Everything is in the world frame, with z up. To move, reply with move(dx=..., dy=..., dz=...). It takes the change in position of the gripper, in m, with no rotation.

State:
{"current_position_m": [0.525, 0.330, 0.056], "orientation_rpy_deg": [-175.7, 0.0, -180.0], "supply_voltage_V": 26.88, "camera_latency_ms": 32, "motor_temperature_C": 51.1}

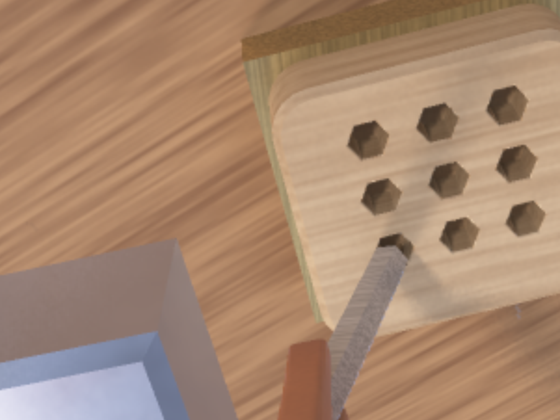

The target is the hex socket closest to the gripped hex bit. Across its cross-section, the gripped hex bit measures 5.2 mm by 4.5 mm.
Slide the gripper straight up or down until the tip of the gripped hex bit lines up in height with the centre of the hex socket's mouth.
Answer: move(dx=0.000, dy=0.000, dz=-0.002)
